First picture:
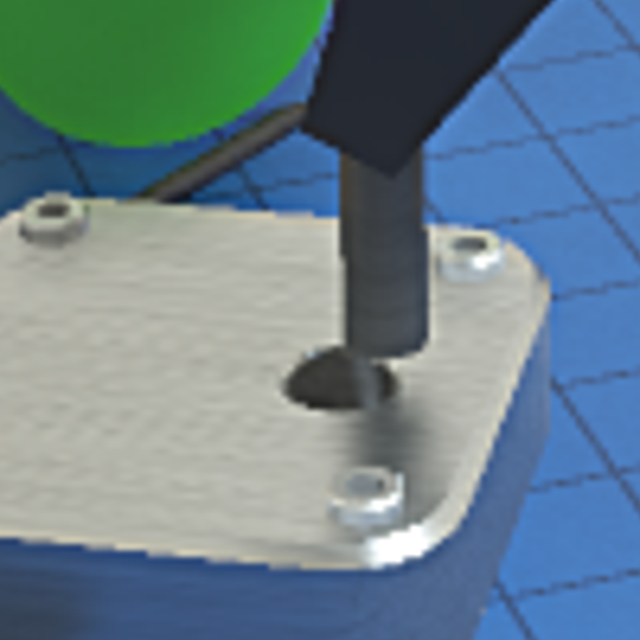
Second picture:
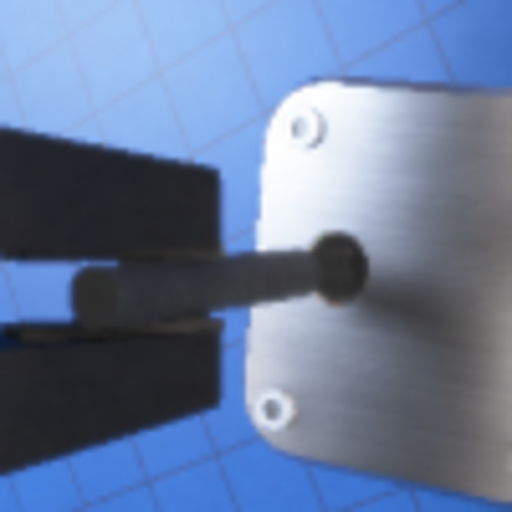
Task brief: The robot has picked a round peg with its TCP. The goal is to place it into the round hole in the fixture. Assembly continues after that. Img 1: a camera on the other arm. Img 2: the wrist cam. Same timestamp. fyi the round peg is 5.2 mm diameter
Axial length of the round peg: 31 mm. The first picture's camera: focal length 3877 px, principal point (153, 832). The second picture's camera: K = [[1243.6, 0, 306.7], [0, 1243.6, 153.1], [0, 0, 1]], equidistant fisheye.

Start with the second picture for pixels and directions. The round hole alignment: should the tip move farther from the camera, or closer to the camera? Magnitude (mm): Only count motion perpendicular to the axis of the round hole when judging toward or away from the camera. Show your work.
The second picture: tip at (297, 273), round hole at (335, 268)
The first picture: tip at (385, 339), round hole at (340, 378)
Let g be the gap along the axis, d the offset away from the second picture's camera, and s the offset downward in the second picture
s ≈ 0.2 mm
In the second picture it looks 3.7 mm out along the axis: 0.48 g + 0.88 d = 3.7
In the first picture it looks 2.2 mm out along the axis: 0.86 g - 0.02 d + 0.51 s = 2.2
Solving: g = 2.5 mm, d = 2.8 mm
Final answer: 2.8 mm closer
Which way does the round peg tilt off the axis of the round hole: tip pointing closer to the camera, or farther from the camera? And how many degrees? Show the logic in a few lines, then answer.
If it were straight, the round peg would be seen about 30° from end-on
It's seen about 31° from end-on
Its rear end leans 31 - 30 = 1° farther from the camera, so its tip points closer to the camera
Final answer: 1° closer
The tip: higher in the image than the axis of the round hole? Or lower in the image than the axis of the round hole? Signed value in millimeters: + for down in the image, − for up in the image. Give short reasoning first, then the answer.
Tip at (297, 273), round hole at (335, 268)
Gap along the axis ≈ 2.6 mm
Pushed straight in, it lands at (310, 271)
Its miss has a component of 1.7 px down in the image
Scale that way ≈ 10.05 px/mm
Offset = 1.7 / 10.05 = 0.2 mm
Final answer: +0.2
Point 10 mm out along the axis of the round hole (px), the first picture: (334, 232)
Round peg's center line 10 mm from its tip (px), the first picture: (382, 189)
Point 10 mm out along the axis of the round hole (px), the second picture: (282, 272)
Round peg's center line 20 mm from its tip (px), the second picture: (177, 287)
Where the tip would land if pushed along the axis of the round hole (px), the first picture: (386, 376)
